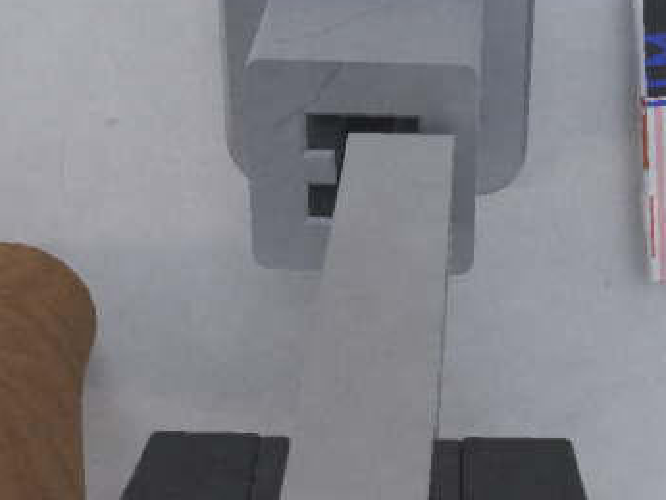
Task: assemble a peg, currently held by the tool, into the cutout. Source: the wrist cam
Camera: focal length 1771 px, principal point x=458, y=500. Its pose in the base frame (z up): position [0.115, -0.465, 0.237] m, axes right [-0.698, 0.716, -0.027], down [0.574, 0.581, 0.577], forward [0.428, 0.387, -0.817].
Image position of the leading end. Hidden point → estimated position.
x=401, y=181
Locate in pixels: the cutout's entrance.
x=362, y=170
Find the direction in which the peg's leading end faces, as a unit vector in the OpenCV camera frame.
[0.03, -0.58, 0.82]
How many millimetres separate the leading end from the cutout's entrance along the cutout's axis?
2 mm
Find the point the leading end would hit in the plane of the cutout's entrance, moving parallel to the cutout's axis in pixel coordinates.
x=402, y=174
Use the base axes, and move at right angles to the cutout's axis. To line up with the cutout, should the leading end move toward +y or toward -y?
-y
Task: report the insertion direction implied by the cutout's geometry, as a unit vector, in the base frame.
[0.00, 0.00, -1.00]
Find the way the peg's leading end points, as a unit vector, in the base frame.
[0.00, 0.00, -1.00]
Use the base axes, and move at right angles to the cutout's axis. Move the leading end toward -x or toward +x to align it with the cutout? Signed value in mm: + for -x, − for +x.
-3
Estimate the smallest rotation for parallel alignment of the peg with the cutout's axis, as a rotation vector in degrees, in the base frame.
[0, 0, 0]
